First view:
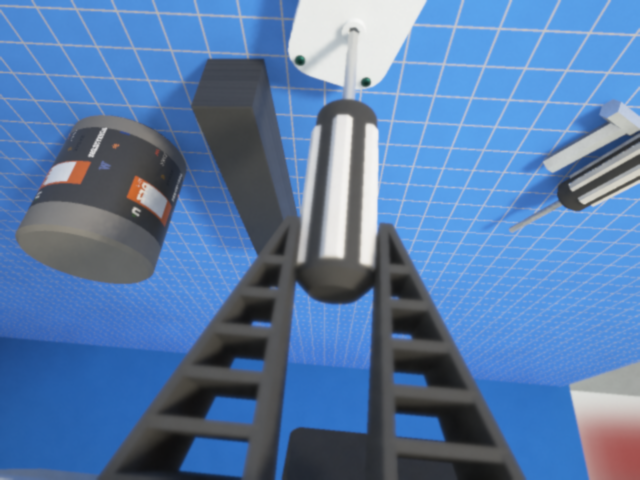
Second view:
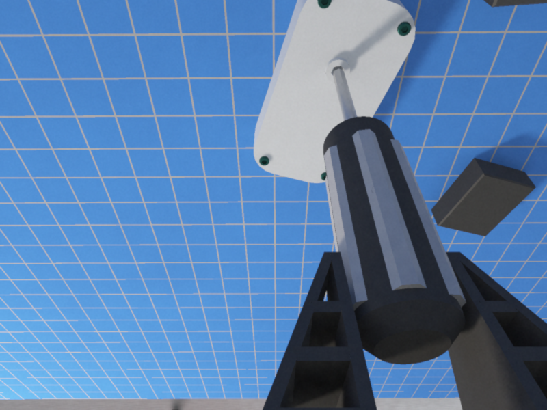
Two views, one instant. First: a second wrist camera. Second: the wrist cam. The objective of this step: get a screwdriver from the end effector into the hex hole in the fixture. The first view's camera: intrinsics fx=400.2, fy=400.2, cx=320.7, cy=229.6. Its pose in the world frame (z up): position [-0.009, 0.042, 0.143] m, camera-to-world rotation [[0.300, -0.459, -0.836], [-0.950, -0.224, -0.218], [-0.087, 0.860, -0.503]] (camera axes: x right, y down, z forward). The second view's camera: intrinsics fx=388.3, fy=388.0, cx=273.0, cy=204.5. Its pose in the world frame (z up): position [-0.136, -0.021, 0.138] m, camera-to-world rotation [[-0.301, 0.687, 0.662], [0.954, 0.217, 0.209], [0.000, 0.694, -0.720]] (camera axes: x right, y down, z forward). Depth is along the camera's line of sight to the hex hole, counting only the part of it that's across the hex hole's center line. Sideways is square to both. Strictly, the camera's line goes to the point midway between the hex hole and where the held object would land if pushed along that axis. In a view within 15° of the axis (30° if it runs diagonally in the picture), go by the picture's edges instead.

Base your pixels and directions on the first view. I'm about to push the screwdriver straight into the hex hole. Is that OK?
No. Twist the screwdriver 18° clockwise, as seen from its back end. Then guide it straight in.
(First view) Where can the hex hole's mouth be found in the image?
[353, 32]
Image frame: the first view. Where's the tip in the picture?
[353, 35]
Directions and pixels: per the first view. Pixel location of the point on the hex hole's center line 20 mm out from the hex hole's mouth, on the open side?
[350, 71]
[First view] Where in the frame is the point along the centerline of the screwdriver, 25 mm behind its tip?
[349, 85]
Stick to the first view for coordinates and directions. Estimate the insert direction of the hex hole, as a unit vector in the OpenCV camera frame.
[0.09, -0.86, 0.50]
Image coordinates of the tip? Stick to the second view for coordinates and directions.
[338, 73]
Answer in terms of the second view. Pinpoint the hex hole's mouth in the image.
[337, 71]
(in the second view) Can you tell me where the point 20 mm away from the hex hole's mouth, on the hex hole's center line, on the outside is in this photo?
[346, 102]
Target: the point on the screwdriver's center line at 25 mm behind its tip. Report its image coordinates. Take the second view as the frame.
[349, 114]
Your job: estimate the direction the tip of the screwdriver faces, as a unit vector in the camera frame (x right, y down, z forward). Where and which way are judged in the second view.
[0.00, -0.69, 0.72]
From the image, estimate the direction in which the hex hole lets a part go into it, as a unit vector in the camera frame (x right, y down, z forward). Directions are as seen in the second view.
[0.00, -0.69, 0.72]
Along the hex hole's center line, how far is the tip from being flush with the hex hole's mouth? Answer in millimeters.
1.5 mm
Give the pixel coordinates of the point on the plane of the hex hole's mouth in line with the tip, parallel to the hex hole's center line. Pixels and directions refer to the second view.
[337, 71]
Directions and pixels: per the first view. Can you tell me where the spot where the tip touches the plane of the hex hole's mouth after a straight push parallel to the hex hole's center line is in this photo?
[353, 32]
